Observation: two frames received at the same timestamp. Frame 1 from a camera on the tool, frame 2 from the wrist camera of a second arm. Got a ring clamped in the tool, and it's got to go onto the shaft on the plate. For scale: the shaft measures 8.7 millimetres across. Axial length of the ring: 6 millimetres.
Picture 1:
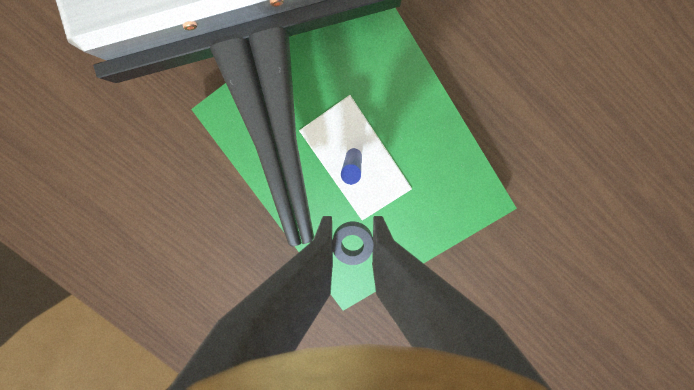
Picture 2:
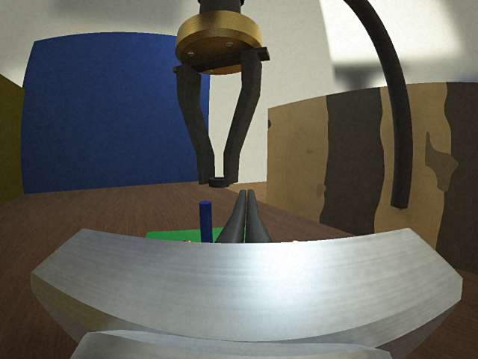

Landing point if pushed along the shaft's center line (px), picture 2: (219, 194)
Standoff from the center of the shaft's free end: 6.9 mm
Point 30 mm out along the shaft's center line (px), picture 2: (204, 158)
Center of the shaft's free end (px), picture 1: (350, 174)
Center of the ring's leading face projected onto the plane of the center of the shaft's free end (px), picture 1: (353, 234)
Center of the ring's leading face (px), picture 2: (219, 186)
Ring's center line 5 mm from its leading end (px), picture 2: (219, 179)
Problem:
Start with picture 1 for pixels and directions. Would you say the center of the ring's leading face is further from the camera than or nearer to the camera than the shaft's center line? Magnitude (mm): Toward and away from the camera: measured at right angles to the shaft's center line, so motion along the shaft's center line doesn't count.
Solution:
26.4 mm further
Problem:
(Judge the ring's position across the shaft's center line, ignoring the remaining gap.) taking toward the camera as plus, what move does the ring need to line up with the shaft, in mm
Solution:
+26.4 mm
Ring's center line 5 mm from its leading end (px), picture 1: (352, 244)
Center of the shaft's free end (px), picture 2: (205, 202)
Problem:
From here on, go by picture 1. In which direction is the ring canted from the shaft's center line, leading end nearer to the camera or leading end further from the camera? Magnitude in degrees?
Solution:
0 deg
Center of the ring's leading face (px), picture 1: (352, 240)
